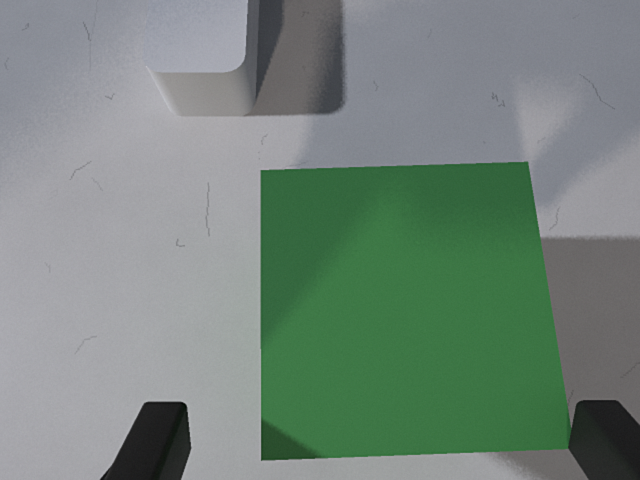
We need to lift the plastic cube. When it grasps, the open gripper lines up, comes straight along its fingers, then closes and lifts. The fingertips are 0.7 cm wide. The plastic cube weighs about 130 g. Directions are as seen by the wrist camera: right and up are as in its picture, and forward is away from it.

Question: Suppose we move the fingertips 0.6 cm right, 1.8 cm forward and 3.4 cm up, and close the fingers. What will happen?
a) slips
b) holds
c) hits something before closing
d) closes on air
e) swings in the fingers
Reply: b

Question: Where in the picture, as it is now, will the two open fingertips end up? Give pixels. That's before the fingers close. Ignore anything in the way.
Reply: (242, 223) and (554, 222)

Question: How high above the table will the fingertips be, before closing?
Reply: 4.7 cm

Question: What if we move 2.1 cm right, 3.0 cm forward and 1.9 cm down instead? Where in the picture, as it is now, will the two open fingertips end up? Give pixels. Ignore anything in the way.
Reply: (318, 465) and (599, 464)
